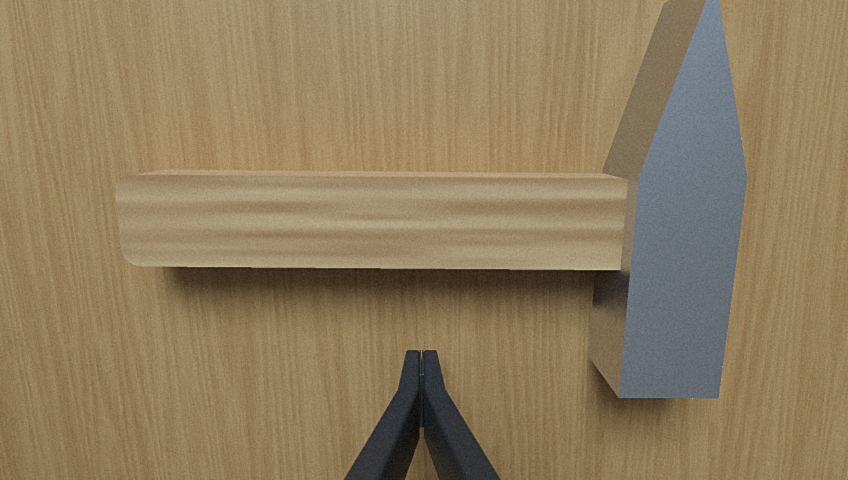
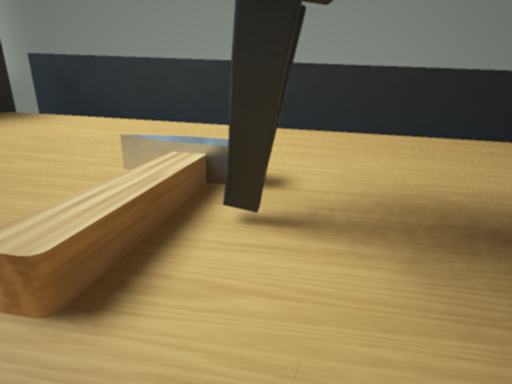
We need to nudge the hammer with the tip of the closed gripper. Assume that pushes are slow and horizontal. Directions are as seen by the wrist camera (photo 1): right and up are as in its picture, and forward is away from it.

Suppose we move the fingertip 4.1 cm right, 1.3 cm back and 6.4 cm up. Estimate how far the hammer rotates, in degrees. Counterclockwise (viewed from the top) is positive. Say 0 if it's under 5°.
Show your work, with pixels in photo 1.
The push goes from (421, 375) to (553, 179).
In photo 1, it goes mostly up.
The center of mass is at (640, 233). Projected to the push's height, it's at (632, 229).
The push's line passes left of the center of mass.
Pushing up, left of the center of mass, turns it clockwise.
Answer: -37
